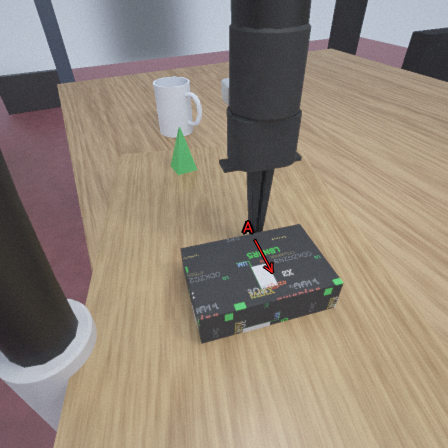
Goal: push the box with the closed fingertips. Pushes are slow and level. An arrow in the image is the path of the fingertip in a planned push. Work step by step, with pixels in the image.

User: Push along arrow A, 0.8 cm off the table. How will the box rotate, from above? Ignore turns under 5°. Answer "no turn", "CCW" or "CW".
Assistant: Center of mass: (255, 277)
Path: (254, 240) to (272, 272)
Looking along the push, its line passes 2.6 cm left of the center of mass.
Pushing on the left turns it clockwise.
Answer: CW
